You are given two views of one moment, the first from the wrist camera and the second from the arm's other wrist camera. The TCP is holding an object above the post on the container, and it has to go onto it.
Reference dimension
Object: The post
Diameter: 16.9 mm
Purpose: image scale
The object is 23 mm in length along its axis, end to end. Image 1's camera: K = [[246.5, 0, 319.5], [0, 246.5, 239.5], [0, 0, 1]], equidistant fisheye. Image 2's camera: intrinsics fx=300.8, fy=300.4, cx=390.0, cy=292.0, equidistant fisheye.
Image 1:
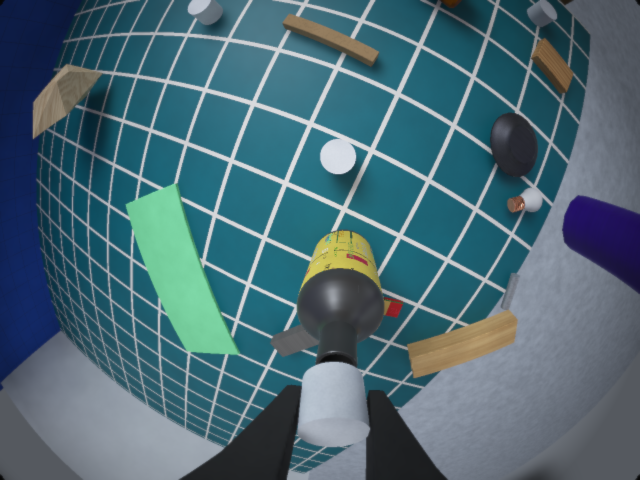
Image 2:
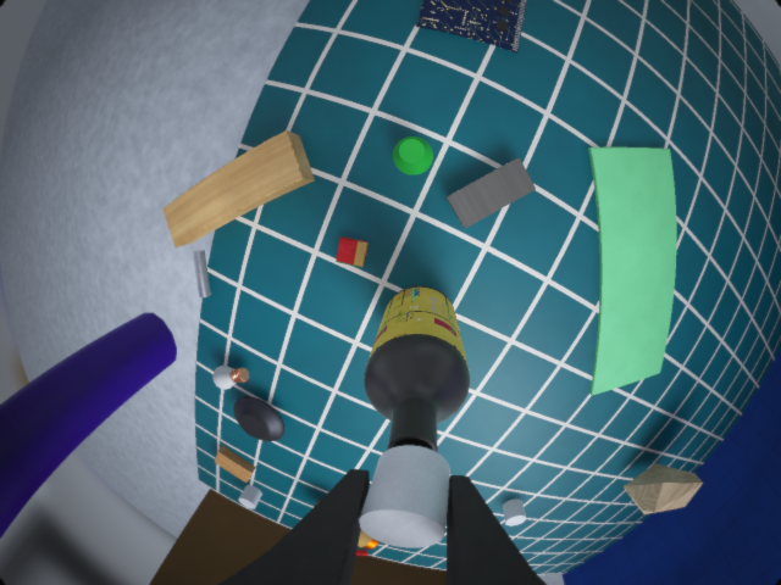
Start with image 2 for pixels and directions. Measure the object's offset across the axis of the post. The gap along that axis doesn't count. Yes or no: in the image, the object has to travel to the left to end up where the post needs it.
Yes

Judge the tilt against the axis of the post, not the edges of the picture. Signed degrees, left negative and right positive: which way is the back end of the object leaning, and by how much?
-5°

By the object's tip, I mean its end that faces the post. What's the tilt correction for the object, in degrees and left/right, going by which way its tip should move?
5° left

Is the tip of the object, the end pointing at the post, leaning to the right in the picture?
Yes
